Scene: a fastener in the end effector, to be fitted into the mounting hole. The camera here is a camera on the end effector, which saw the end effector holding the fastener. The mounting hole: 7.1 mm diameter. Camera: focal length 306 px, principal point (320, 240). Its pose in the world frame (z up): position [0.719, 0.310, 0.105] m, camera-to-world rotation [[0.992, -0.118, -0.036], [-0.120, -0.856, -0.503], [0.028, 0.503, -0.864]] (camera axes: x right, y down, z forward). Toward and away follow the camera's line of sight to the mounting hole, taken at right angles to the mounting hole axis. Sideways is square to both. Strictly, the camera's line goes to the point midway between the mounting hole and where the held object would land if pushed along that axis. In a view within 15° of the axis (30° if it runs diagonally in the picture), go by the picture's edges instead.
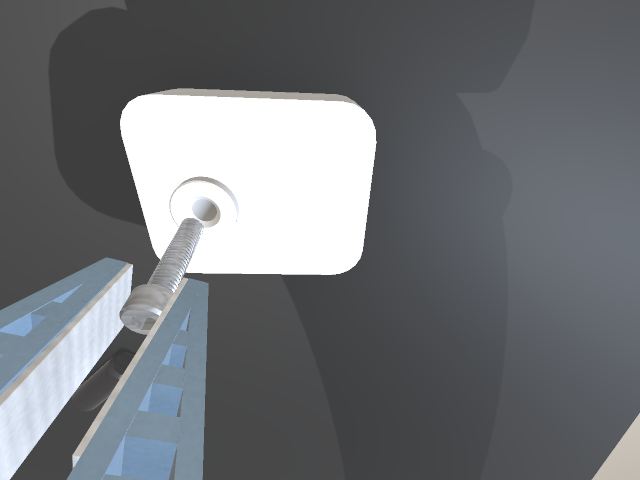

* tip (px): (193, 226)
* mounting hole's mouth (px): (203, 212)
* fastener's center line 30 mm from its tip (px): (146, 318)
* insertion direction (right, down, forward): [-0.03, -0.50, 0.86]
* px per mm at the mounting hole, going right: 3.7
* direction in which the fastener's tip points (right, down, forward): [-0.02, -0.63, 0.78]
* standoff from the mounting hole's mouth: 8 mm
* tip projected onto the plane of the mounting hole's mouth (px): (201, 214)
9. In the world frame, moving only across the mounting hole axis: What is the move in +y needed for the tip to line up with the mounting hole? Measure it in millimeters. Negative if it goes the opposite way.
0
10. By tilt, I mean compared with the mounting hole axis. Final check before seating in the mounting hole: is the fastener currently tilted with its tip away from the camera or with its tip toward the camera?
It is tilted with its tip 7° toward the camera.
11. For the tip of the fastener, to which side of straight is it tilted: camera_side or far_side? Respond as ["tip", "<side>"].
["tip", "camera_side"]
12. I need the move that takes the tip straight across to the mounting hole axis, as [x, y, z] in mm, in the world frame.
[0.6, 0.5, 0.0]
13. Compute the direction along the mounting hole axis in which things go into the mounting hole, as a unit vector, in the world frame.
[0.00, 0.00, -1.00]
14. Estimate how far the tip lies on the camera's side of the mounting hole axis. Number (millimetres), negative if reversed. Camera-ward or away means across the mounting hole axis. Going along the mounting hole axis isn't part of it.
-1
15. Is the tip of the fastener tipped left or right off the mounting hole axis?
left
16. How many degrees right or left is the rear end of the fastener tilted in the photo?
5° right.
